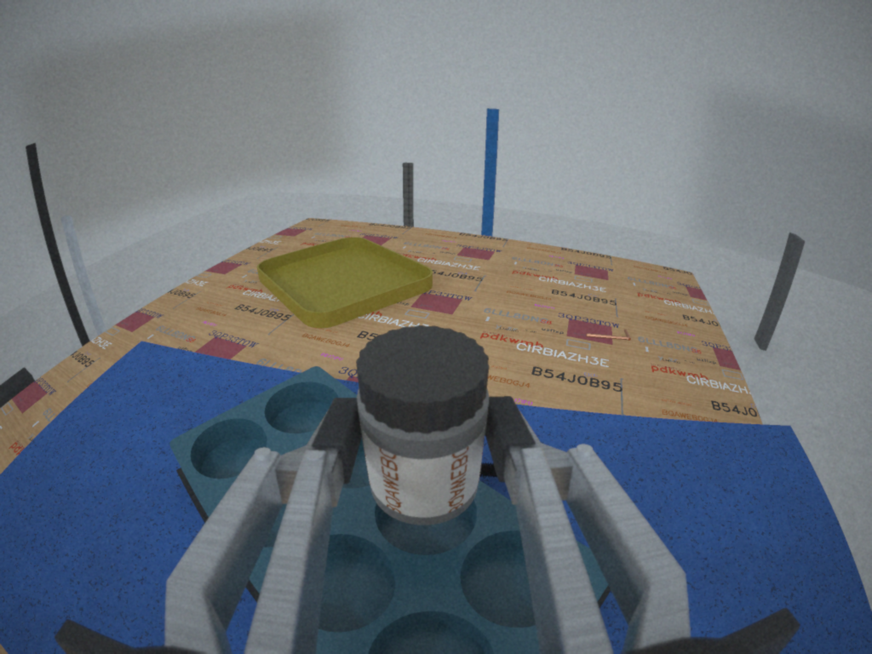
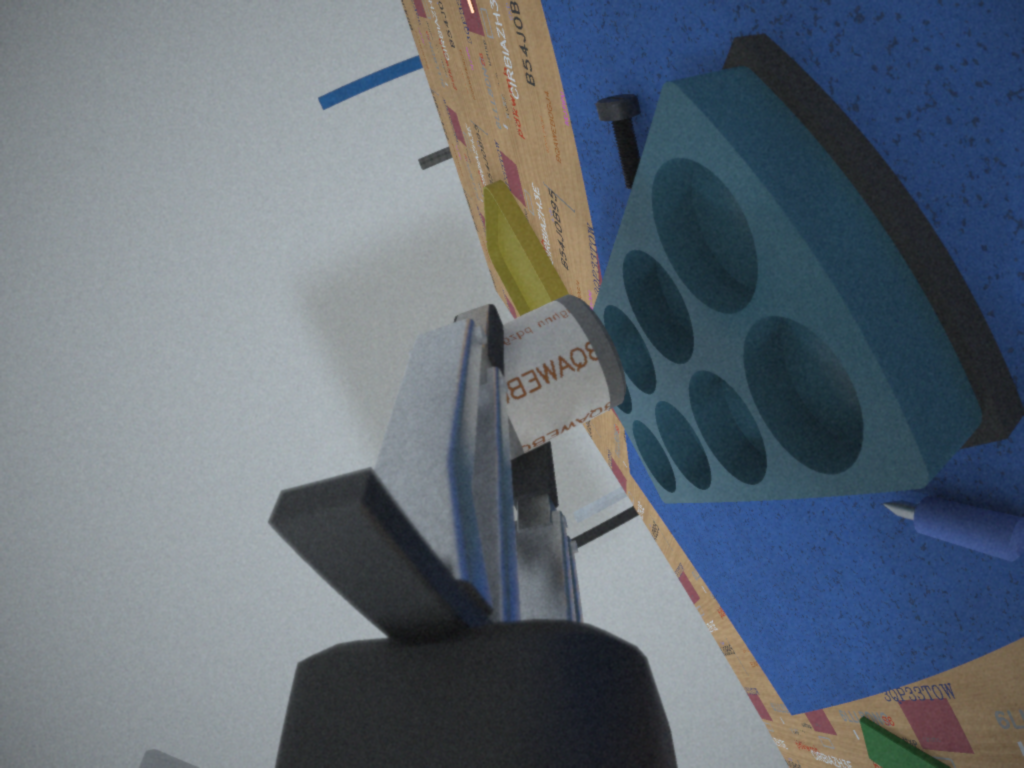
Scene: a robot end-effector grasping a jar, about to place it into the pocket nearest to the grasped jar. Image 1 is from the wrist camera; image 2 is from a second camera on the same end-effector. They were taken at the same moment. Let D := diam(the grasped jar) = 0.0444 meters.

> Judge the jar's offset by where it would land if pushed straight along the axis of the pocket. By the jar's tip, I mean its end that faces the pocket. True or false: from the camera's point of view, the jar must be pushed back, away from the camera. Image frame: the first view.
True
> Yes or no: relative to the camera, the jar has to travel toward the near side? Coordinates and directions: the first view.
No
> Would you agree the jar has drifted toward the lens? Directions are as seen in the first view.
Yes
